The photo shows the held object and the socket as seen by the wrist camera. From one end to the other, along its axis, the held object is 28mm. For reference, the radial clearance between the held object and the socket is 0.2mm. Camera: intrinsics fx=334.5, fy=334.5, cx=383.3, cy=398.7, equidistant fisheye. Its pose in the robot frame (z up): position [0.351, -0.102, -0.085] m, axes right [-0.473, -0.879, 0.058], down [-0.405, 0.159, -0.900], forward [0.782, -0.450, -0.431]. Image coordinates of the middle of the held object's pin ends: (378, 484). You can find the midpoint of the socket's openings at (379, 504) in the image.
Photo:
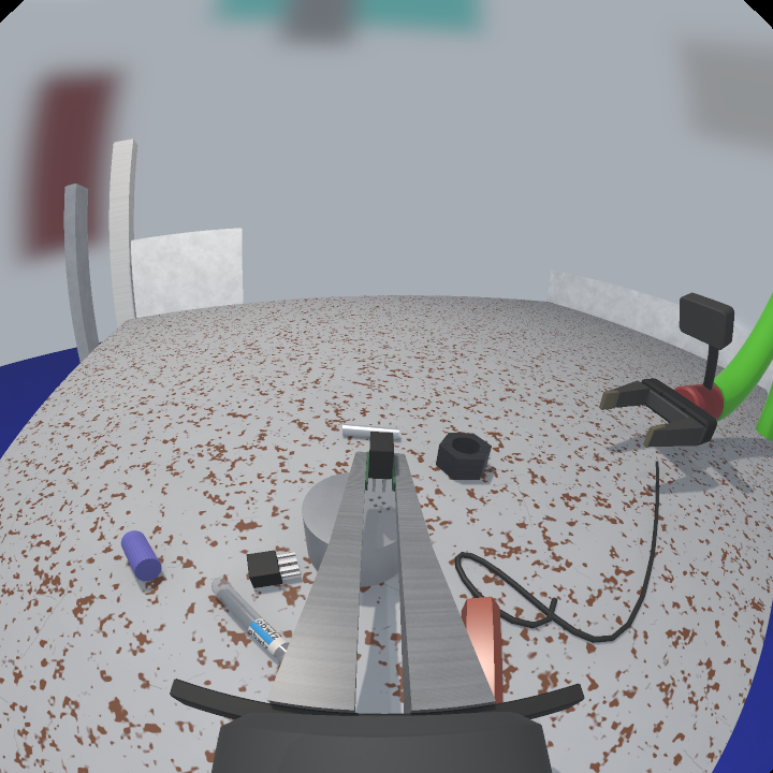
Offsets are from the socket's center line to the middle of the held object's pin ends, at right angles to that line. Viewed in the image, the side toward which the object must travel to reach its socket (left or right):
Right
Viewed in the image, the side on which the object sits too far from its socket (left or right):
Left
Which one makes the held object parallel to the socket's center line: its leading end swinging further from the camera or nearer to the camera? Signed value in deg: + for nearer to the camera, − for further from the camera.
2
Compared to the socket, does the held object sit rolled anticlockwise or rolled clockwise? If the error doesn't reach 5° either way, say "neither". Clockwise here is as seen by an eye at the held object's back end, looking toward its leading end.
clockwise
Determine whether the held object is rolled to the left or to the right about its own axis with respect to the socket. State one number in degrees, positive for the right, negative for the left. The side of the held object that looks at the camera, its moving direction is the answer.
-28
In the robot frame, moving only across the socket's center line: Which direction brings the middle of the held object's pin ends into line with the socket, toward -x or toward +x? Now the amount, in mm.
+x, 0.8 mm
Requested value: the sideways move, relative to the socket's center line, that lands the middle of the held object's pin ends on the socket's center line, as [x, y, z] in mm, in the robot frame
[0.8, -1.9, 0.0]
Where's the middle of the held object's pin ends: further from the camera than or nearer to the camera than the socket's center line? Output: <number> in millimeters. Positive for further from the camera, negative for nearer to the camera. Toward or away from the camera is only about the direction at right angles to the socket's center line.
-1.7
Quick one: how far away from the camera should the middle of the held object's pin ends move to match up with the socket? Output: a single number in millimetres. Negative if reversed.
1.7
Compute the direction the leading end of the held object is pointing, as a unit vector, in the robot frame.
[0.03, -0.01, -1.00]
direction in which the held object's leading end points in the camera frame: [-0.06, 0.89, 0.46]
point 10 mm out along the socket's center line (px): (380, 490)
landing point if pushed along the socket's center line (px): (377, 506)
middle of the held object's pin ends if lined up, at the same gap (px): (381, 482)
